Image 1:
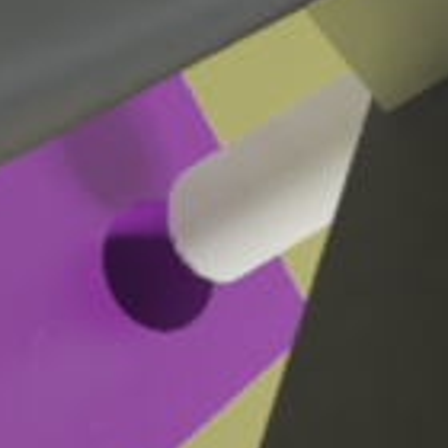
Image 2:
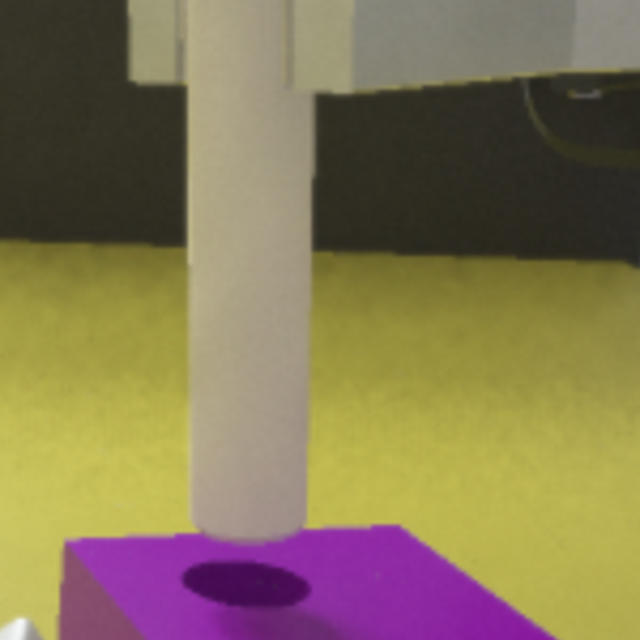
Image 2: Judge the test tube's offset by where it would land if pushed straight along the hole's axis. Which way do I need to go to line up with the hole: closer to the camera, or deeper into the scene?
Deeper into the scene.

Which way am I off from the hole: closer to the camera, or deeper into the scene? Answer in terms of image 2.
Closer to the camera.

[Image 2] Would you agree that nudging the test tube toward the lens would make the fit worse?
Yes

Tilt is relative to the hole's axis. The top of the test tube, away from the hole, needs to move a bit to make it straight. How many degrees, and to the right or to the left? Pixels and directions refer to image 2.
5° to the right

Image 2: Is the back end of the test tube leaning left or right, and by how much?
Left, 5°

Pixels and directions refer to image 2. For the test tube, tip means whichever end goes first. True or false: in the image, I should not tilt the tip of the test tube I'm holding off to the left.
False
